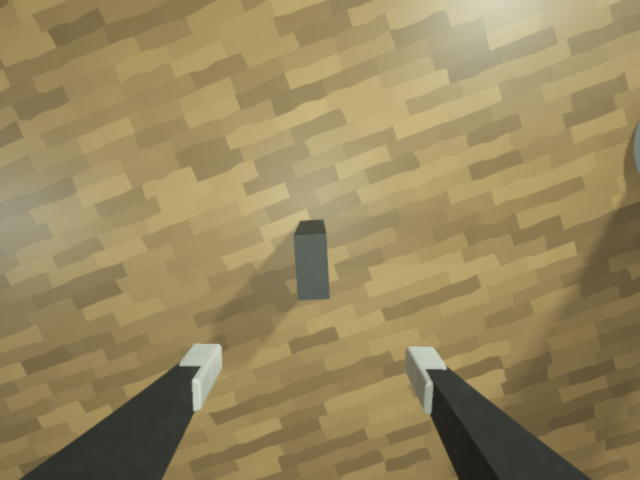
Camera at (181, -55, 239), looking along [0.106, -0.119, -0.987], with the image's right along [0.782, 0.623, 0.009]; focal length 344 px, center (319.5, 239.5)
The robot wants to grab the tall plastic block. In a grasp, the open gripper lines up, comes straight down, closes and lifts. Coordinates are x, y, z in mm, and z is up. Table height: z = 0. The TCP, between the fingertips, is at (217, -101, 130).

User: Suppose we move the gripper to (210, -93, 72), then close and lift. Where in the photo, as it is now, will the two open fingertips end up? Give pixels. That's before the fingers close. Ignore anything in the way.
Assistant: (252, 279) and (375, 281)

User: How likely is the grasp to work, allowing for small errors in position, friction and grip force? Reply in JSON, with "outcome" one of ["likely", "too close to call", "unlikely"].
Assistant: {"outcome": "too close to call"}

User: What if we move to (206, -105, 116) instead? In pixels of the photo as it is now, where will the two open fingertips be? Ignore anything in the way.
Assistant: (203, 330) and (367, 332)

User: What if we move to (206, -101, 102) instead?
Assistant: (220, 309) and (369, 311)
